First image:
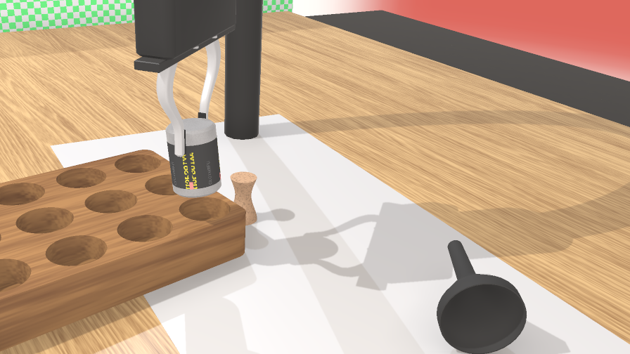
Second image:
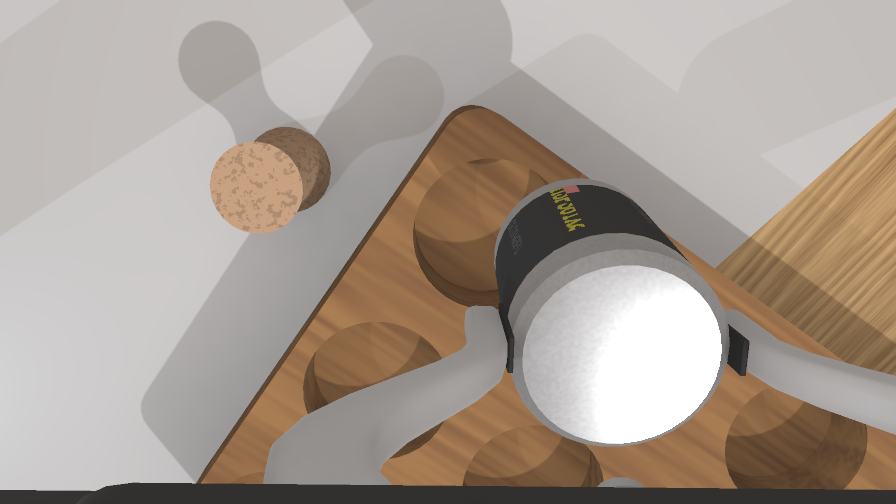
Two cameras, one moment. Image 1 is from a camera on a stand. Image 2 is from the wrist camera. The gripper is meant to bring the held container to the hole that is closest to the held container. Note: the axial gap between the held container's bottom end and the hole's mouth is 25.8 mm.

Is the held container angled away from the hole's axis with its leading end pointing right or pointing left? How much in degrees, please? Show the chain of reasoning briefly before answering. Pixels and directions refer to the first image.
Leading end at [197, 189]
50 mm back along its center line: [190, 127]
If it were straight, that would be at [197, 128]
The difference has a component of 6.7 px left
At about 1.38 px/mm, that's 6.7 / 1.38 = 4.9 mm
Its rear end leans asin(4.9 / 50) = 6° that way, so its leading end points right
=> 6° right
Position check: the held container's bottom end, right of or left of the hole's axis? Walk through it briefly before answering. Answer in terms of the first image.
Leading end at [197, 189], hole at [204, 208]
Gap along the axis ≈ 25.8 mm
Pushed straight in, it lands at [197, 218]
Its miss has a component of 7.0 px left
Scale that way ≈ 1.27 px/mm
Offset = 7.0 / 1.27 = 5.5 mm
=> Left
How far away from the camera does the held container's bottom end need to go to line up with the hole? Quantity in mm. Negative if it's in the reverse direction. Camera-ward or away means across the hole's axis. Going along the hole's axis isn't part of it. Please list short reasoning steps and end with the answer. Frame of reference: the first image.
The first image: leading end at [197, 189], hole at [204, 208]
The second image: leading end at [573, 254], hole at [490, 235]
Let g be the gap along the axis, d the offset away from the first image's camera, and s the offset to the right in the first image
s ≈ -5.5 mm
In the first image it looks 15.1 mm out along the axis: 0.88 g + 0.47 d = 15.1
In the second image it looks 16.3 mm across the axis (right is positive): -1.0 d = 16.3
Solving: g = 25.9 mm, d = -16.3 mm
=> 16.3
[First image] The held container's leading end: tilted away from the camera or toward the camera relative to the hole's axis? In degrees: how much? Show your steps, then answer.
If it were straight, the held container would be seen about 64° from end-on
It's seen about 68° from end-on
Its rear end leans 68 - 64 = 4° away from the camera, so its leading end points toward the camera
=> 4° toward
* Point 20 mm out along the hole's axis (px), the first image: [204, 186]
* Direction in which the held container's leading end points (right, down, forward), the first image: [0.04, 0.93, 0.37]
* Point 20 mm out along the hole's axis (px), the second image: [496, 252]
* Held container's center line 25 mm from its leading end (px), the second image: [592, 295]
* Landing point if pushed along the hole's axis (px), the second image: [555, 232]
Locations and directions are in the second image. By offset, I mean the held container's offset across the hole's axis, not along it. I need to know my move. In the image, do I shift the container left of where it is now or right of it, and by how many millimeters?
Left of it, 17.2 mm
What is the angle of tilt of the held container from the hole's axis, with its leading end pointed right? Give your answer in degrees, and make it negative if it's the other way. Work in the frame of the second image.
1
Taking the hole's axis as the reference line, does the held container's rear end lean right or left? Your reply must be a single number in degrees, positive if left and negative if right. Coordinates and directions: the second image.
1
